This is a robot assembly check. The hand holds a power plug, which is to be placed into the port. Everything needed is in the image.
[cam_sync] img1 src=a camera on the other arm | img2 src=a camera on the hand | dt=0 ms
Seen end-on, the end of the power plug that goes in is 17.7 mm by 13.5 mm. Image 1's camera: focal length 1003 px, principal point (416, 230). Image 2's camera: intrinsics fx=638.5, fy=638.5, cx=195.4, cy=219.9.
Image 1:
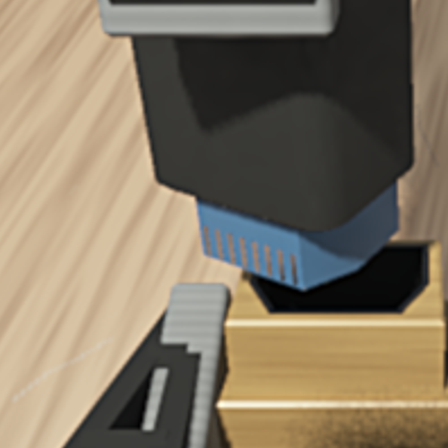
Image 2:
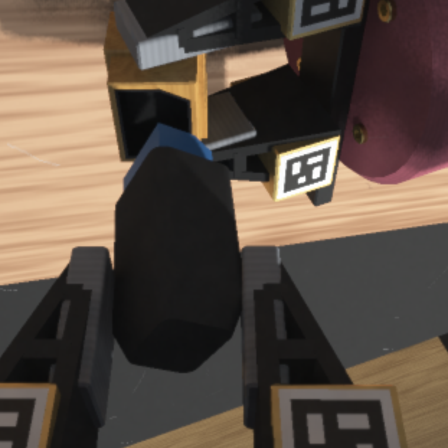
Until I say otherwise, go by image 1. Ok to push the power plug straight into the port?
No. Swing the power plug's back end 5° further from the camera, pivoting on its leading end. Turn it 30° anticlockwise, as seen from its back end. Move the power plug 5 mm to the right and 2 mm further from the camera. Then guide it straight in.
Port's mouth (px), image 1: (340, 277)
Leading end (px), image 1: (292, 241)
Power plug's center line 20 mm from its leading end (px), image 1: (275, 60)
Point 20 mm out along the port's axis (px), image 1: (333, 103)
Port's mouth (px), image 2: (156, 125)
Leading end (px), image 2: (169, 160)
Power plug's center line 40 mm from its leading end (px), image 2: (177, 326)
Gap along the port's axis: 6 mm
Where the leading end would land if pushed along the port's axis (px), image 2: (170, 141)
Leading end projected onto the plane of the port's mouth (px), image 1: (295, 290)
